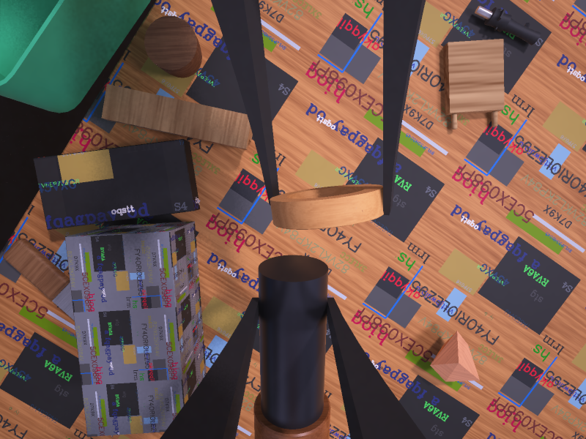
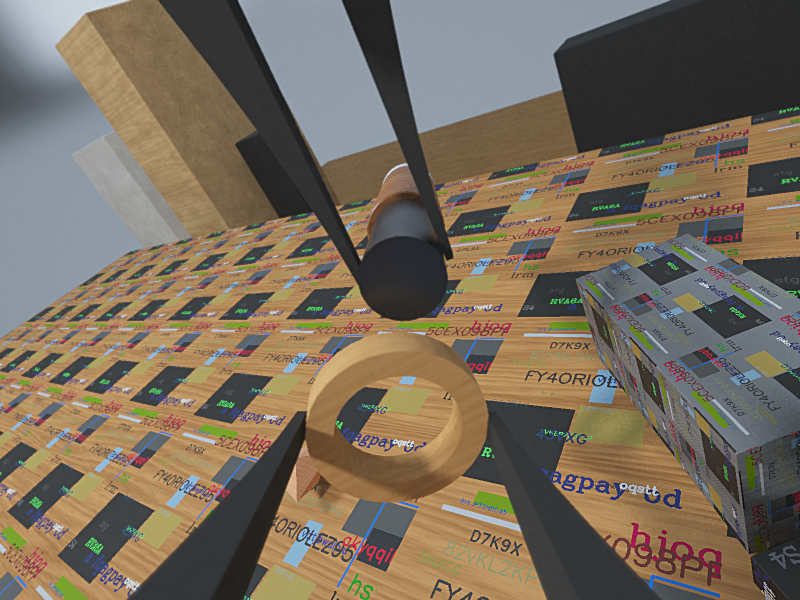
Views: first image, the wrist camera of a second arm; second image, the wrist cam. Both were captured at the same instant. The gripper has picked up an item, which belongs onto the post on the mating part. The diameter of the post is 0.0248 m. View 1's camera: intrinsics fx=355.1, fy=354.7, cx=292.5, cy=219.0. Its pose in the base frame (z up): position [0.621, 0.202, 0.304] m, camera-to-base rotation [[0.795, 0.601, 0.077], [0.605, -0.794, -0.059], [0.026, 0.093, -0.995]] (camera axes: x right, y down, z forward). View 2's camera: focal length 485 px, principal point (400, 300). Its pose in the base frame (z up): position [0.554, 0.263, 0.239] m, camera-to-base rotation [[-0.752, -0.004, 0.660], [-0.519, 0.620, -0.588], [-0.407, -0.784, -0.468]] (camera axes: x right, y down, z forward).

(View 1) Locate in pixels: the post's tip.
(293, 267)
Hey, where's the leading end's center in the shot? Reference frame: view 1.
(328, 216)
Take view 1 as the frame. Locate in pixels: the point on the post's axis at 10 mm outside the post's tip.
(293, 240)
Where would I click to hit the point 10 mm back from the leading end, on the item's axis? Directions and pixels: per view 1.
(325, 193)
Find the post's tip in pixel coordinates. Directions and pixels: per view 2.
(402, 280)
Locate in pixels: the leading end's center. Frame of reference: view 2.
(394, 407)
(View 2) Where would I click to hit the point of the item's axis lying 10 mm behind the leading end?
(398, 430)
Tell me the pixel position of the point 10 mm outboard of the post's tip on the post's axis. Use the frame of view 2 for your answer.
(401, 292)
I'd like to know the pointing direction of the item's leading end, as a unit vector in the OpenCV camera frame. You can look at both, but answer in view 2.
[-0.12, -0.38, 0.91]
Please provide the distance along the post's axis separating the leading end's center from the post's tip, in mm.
10.8 mm
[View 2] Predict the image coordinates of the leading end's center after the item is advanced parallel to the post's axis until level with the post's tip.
(395, 387)
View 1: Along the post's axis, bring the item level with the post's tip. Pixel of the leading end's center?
(327, 240)
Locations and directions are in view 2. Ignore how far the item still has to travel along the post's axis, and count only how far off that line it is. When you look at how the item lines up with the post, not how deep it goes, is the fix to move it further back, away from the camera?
No
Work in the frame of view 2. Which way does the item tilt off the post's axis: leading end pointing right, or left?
Left
